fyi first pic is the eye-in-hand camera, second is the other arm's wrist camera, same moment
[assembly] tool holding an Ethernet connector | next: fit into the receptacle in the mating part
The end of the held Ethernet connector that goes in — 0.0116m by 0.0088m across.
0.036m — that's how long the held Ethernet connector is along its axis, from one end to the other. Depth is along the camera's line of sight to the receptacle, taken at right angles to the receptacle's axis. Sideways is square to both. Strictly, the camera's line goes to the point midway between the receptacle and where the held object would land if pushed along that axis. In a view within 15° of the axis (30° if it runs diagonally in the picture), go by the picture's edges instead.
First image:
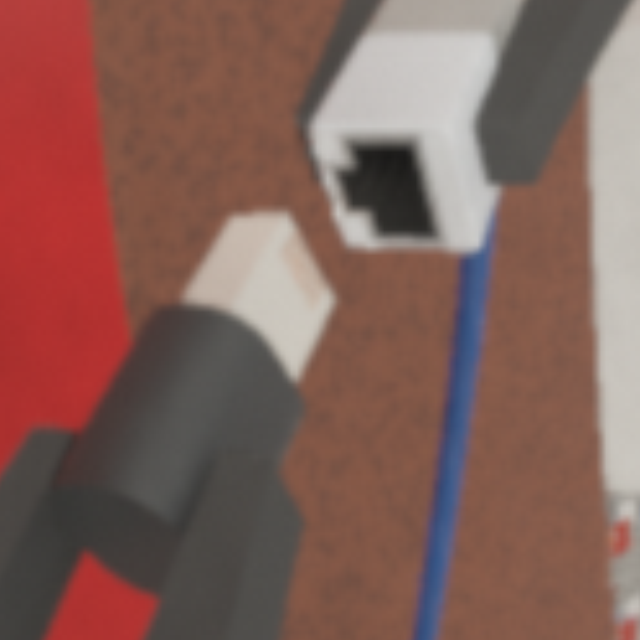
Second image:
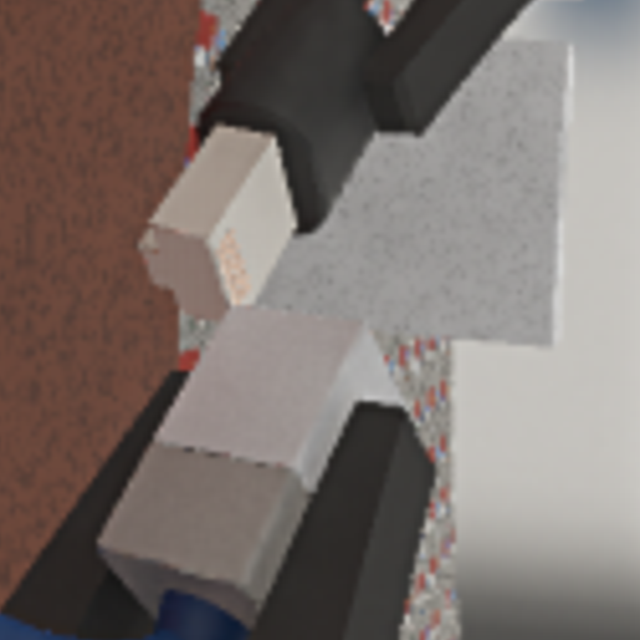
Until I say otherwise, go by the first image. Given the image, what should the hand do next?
Turn the Ethernet connector 9.2° clockwise, as seen from its tail end. Shift the Ethernet connector 0.0069 m right and 0.0131 m toward the camera. Then guide it straight in.
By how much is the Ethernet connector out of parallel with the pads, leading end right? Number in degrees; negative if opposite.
2.0
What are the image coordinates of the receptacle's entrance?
[394, 190]
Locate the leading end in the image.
[284, 257]
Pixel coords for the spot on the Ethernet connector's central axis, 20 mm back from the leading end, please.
[206, 405]
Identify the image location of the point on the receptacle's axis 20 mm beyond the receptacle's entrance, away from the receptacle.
[328, 340]
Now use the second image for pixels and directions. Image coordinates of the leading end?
[193, 278]
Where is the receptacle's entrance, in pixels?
[326, 369]
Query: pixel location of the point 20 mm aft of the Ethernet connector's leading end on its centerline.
[278, 143]
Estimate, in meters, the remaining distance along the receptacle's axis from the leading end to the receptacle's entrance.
0.0025 m
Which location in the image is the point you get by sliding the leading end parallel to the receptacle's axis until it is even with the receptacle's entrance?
[181, 297]
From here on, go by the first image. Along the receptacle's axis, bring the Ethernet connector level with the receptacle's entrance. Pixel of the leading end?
[292, 241]
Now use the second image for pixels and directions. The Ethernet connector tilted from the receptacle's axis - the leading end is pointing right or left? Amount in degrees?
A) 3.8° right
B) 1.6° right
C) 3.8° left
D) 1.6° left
B
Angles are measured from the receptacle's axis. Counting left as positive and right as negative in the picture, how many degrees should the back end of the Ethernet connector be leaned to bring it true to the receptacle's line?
-1.6°
